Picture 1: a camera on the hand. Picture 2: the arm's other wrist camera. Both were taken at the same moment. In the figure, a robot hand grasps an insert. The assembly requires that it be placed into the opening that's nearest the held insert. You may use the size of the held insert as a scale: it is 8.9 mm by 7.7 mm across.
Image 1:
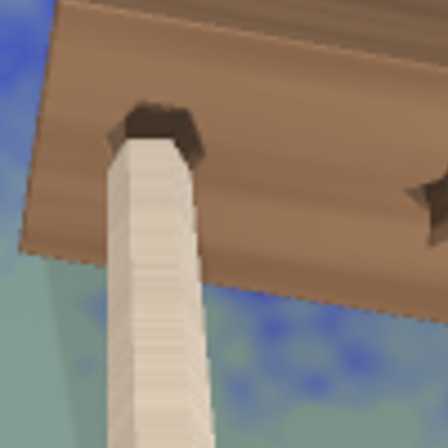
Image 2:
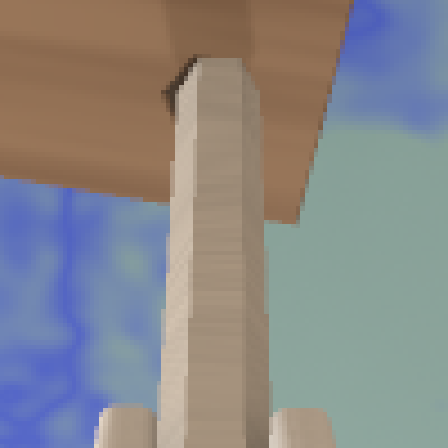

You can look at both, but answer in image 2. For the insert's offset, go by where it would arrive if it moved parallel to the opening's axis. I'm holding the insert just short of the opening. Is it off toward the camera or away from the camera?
It's off toward the camera.

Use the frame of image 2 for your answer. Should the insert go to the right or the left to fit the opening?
It should go to the left.

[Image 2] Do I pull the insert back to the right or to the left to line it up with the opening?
left

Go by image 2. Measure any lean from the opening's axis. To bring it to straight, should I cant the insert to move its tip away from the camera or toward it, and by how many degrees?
Tip toward the camera, 2°

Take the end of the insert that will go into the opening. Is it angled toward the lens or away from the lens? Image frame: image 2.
Away from the lens

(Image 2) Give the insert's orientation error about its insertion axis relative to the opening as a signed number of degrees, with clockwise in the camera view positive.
-10°

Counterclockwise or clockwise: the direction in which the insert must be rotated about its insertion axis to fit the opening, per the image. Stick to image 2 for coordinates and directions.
clockwise

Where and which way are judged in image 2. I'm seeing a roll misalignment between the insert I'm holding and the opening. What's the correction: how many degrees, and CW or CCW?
10° CW
